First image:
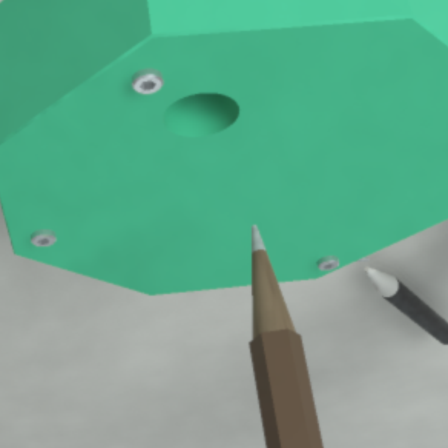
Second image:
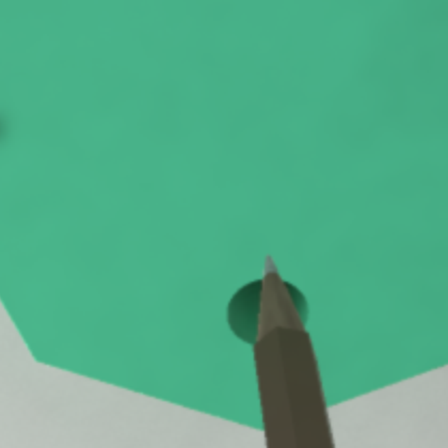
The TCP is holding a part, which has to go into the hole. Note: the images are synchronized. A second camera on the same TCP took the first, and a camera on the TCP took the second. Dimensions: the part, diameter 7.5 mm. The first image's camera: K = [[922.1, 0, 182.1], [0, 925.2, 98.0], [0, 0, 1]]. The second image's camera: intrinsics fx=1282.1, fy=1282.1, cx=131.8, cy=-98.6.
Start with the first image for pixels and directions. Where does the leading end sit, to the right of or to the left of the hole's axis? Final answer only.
right
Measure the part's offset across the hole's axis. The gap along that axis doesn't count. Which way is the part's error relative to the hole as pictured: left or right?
Right
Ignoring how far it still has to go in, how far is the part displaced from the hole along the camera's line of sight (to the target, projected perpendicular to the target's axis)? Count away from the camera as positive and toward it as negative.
+16 mm
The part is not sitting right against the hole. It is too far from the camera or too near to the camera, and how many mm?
Too far from the camera, by 16 mm.
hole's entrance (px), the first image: (201, 115)
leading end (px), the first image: (254, 226)
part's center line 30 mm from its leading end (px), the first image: (291, 427)
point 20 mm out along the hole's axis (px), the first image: (221, 240)
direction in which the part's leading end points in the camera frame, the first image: [-0.12, -0.82, 0.57]
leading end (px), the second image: (268, 257)
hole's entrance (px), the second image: (267, 313)
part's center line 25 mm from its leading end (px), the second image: (292, 398)
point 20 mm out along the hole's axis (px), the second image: (284, 417)
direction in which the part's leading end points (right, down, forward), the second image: [0.00, -0.34, 0.94]
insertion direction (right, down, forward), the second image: [0.00, -0.34, 0.94]
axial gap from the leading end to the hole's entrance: 11 mm
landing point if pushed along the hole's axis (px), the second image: (259, 208)
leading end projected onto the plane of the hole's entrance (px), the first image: (242, 164)
